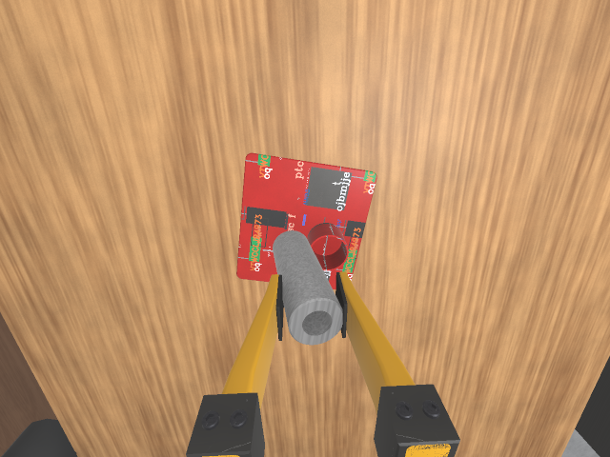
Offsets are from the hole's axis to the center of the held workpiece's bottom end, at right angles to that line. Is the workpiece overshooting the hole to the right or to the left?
left
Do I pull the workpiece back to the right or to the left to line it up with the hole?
right
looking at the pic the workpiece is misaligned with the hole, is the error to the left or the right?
to the left
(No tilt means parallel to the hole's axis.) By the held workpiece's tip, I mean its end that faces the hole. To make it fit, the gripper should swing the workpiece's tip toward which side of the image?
Right
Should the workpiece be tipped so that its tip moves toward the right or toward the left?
Its tip should move toward the right.
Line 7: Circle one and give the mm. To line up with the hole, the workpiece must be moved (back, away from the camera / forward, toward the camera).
Back, away from the camera, 9.8 mm
